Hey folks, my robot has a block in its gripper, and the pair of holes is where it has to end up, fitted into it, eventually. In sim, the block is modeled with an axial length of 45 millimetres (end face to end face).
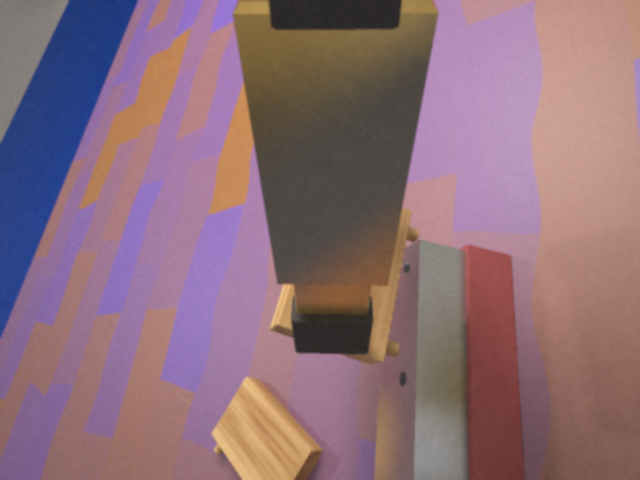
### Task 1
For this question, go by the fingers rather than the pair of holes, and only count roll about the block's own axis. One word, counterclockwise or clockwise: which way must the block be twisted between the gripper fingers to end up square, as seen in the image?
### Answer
counterclockwise
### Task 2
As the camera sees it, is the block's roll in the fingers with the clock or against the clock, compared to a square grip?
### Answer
with the clock
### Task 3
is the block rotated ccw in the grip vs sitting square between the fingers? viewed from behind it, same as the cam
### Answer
no
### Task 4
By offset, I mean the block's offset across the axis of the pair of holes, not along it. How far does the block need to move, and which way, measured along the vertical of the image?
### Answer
12.1 mm toward the bottom
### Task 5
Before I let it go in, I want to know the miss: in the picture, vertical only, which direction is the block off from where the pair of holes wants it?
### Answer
Up
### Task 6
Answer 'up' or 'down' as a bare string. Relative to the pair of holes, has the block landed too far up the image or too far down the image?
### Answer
up
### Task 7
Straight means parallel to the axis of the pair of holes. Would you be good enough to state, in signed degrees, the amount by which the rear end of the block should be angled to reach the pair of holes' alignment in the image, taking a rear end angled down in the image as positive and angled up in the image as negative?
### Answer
+9°
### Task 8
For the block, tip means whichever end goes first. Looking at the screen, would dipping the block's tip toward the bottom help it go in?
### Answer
No
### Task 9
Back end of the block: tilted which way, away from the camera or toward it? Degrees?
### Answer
Away from the camera, 2°
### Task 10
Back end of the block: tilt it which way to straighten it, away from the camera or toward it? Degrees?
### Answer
Toward the camera, 2°
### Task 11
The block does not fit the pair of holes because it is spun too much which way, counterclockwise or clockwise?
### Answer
counterclockwise
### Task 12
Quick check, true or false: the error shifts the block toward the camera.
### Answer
True
